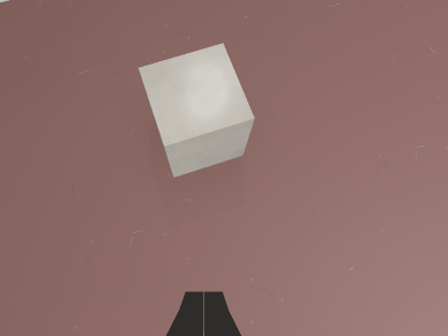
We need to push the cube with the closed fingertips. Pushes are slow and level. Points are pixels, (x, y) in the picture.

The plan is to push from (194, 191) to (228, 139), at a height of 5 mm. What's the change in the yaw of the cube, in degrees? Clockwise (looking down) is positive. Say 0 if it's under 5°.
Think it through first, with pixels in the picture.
In the picture, it goes mostly up.
The center of mass is at (196, 116). Projected to the push's height, it's at (196, 131).
The push's line passes right of the center of mass.
Pushing up, right of the center of mass, turns it counterclockwise.
Answer: -27
